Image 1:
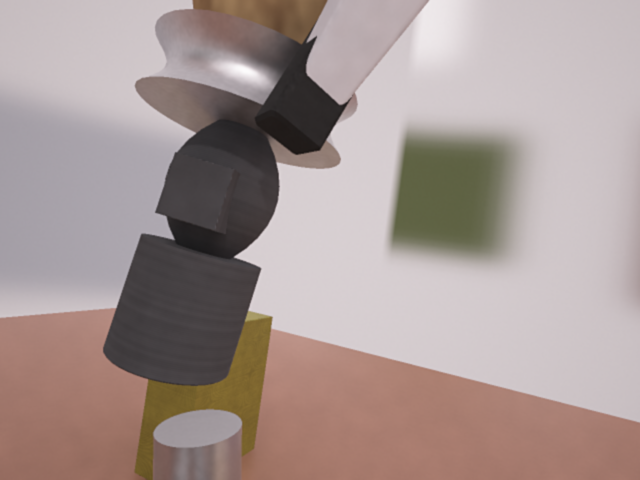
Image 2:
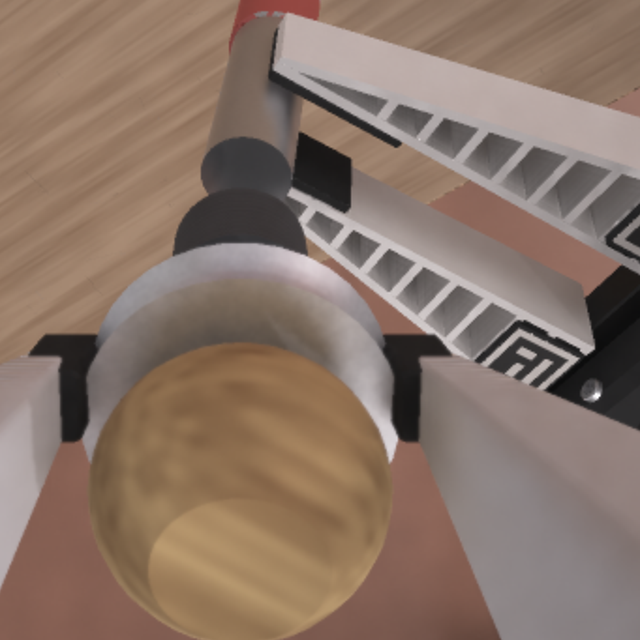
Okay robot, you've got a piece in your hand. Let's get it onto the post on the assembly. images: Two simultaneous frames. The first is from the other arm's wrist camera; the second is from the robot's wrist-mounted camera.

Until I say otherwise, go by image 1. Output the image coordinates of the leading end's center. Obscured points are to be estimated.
(168, 360)
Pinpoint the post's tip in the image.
(199, 426)
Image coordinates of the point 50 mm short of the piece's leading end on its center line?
(258, 83)
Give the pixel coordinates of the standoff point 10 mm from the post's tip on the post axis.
(199, 368)
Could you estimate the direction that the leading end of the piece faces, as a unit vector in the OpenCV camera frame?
[-0.29, 0.95, -0.06]
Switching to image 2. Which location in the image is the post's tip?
(246, 176)
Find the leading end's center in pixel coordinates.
(240, 250)
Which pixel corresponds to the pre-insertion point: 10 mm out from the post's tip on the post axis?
(238, 213)
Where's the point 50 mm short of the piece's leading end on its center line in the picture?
(240, 420)
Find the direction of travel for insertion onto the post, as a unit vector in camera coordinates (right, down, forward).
[0.12, -0.68, 0.72]
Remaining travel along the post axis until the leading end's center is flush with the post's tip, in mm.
12.3 mm
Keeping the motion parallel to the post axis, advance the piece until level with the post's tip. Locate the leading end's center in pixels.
(248, 203)
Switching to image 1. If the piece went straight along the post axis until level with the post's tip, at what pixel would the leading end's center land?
(167, 434)
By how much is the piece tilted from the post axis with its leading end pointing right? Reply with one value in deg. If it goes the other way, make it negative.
-17
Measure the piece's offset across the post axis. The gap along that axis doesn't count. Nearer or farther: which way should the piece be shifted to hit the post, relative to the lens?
Farther
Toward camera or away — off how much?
1.4 mm toward the camera.
